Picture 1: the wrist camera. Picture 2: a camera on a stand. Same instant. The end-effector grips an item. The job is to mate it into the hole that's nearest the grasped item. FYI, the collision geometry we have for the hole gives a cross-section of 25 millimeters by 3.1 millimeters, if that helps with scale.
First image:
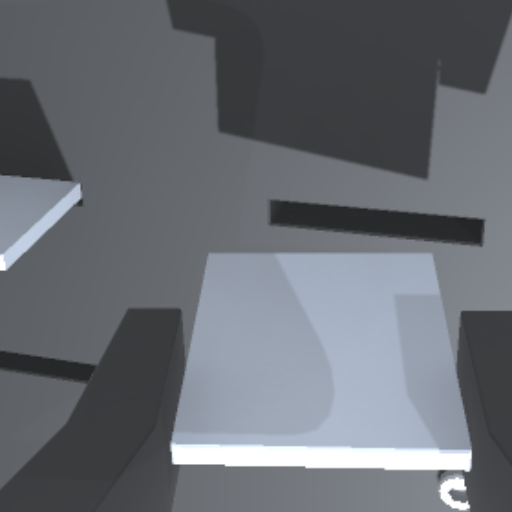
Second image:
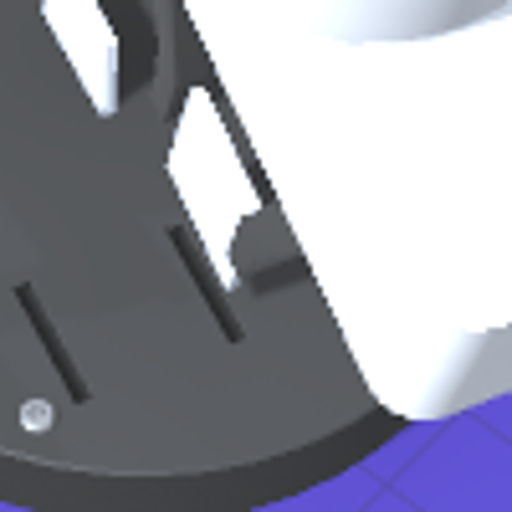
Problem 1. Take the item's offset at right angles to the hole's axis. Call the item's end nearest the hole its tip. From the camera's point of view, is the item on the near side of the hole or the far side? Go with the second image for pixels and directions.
The far side.
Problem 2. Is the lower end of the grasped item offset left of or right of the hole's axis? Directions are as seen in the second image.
left
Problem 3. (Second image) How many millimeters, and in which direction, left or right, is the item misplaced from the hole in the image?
2 mm, left
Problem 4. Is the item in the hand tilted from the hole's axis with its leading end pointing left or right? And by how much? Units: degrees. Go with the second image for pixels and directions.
left, 5 degrees
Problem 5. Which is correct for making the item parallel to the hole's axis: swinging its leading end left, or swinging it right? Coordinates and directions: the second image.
right
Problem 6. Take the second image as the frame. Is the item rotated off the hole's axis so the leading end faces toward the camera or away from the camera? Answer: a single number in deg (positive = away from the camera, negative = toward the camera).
12
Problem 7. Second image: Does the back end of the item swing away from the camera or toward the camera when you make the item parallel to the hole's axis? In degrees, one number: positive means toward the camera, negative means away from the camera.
-12
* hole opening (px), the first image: [372, 222]
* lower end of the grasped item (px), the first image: [319, 260]
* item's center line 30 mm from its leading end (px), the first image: [319, 442]
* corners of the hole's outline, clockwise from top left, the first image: [269, 200], [482, 220], [480, 244], [270, 223]
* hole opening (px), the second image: [206, 282]
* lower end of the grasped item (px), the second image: [202, 226]
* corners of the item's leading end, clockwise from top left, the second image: [167, 165], [178, 161], [238, 287], [226, 291]
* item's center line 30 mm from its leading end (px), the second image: [227, 157]
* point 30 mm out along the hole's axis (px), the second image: [216, 181]
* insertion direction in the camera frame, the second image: [0.00, 0.47, 0.88]
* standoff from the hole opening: 12 mm
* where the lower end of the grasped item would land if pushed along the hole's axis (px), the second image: [199, 264]
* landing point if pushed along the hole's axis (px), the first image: [340, 215]
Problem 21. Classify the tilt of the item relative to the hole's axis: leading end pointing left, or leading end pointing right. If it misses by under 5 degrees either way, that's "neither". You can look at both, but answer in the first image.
left
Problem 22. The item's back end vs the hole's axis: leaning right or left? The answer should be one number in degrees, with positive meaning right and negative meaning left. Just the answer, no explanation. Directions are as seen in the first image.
13
